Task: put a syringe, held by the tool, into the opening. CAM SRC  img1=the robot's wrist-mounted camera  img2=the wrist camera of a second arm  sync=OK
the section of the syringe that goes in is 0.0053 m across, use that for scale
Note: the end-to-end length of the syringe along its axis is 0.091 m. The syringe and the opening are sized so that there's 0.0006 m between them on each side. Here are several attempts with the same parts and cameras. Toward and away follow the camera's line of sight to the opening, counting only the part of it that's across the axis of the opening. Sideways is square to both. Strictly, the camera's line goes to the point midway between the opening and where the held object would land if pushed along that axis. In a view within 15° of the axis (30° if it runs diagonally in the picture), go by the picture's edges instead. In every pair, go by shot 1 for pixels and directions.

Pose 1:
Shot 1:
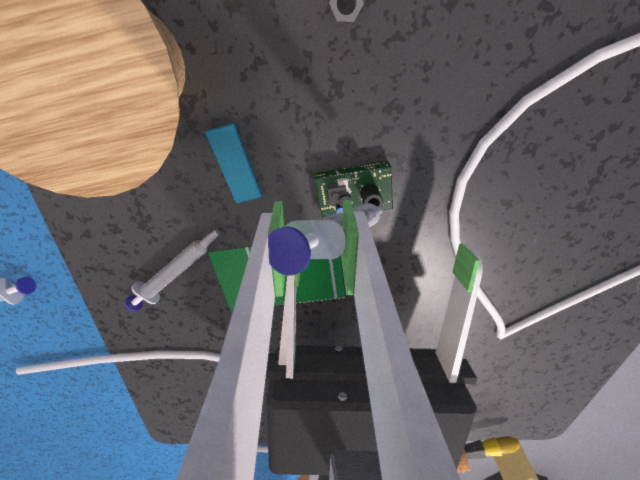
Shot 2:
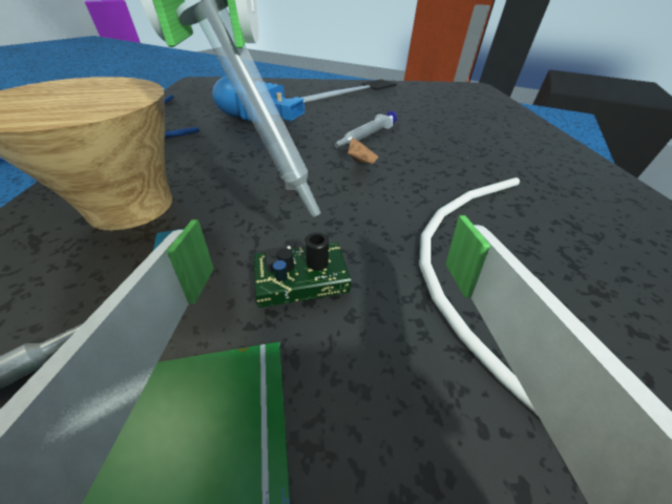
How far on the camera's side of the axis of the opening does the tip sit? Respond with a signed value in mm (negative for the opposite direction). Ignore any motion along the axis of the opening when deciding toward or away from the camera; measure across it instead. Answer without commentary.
+2.0
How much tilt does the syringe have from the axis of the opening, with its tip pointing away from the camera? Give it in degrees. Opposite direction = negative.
+29

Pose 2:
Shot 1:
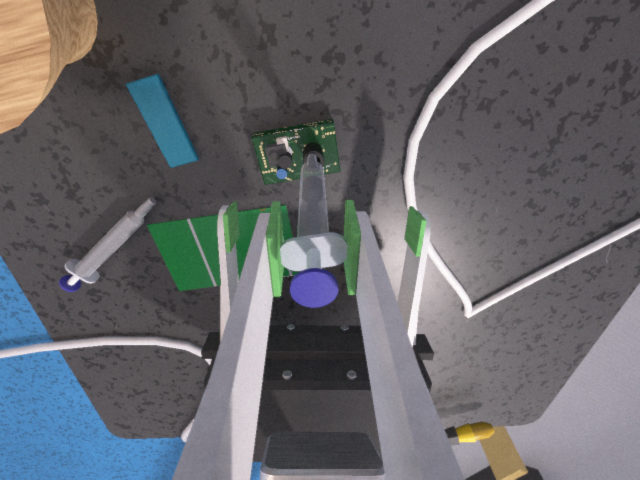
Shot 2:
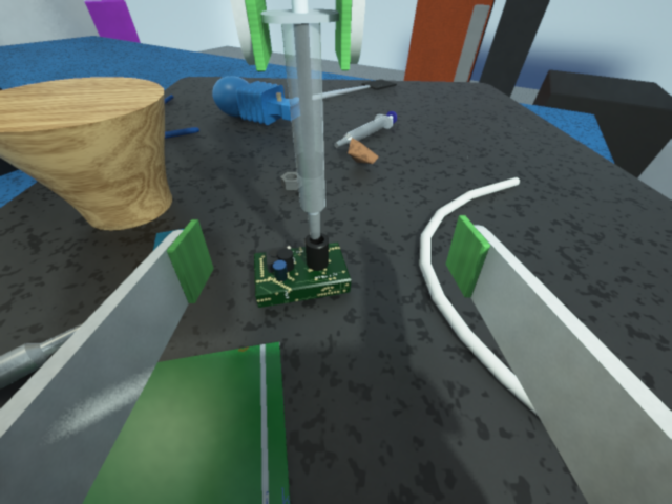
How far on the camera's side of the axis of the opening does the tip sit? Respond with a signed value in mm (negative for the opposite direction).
+2.2
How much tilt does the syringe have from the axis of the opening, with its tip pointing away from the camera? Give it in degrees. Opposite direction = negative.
-2

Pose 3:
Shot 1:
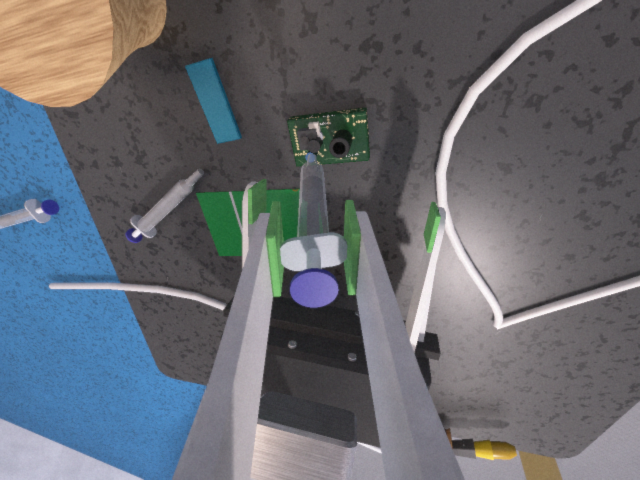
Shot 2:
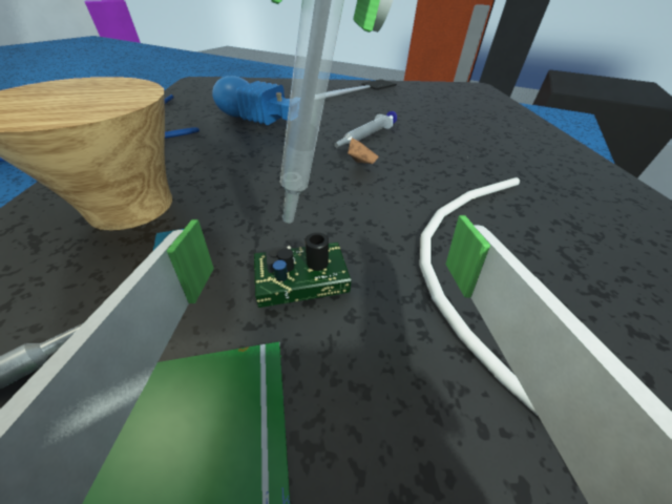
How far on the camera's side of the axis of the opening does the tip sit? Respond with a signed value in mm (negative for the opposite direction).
-5.9
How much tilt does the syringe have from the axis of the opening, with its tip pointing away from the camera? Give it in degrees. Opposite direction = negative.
+5

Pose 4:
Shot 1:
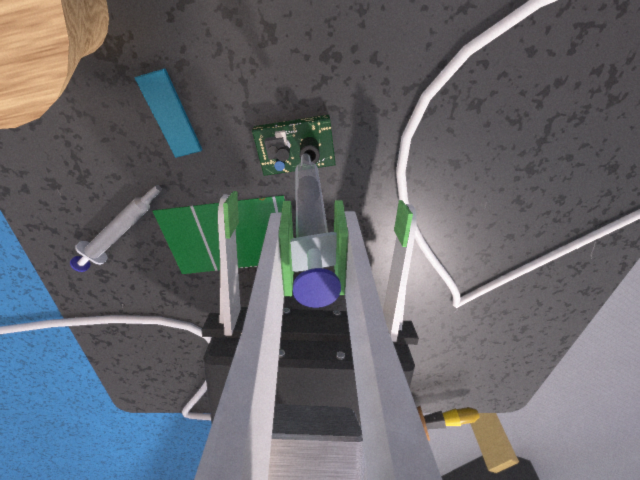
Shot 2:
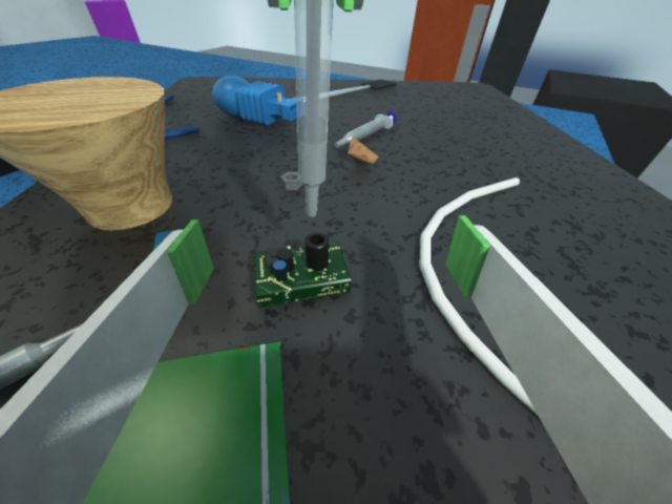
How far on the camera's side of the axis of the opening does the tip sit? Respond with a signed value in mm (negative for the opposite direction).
+3.2
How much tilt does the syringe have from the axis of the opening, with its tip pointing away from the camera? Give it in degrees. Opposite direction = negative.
0

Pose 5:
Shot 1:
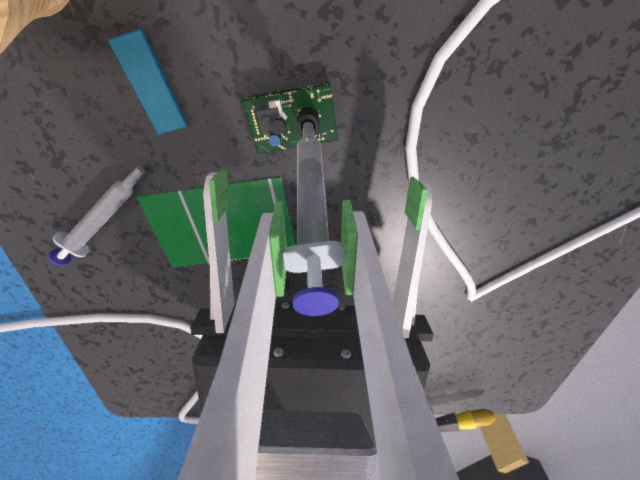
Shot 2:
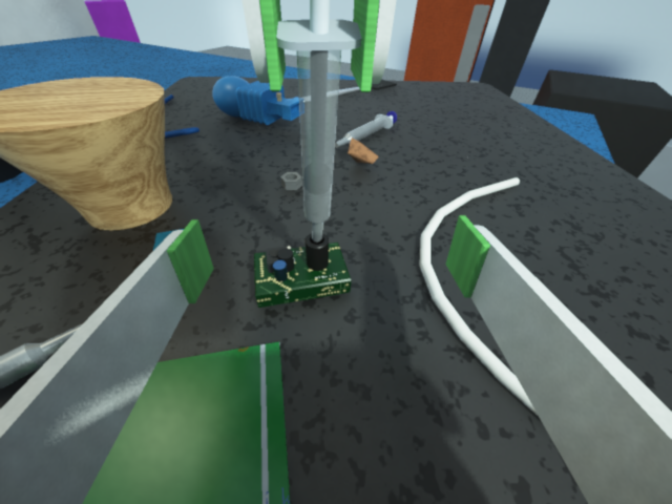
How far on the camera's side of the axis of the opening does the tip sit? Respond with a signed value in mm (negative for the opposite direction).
+0.4
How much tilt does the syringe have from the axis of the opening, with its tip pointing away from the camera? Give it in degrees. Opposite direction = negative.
-13

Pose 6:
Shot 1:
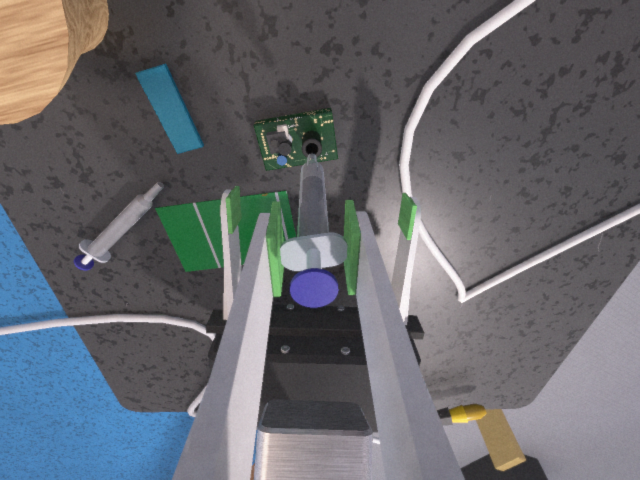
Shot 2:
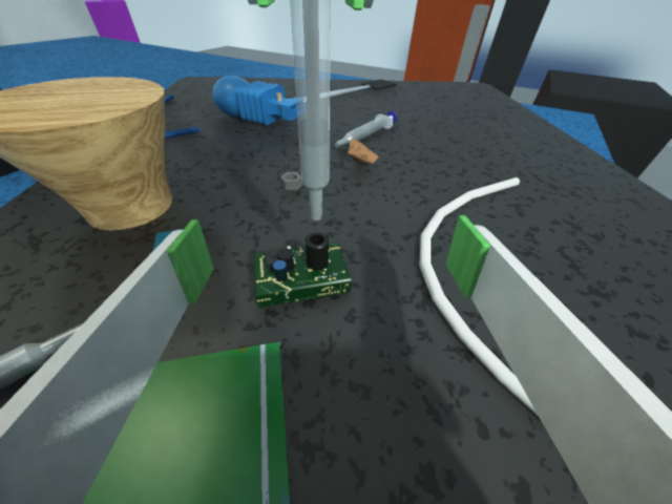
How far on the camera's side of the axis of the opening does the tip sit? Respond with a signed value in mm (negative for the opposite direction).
0.0
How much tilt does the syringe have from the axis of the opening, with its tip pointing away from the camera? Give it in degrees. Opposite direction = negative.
0
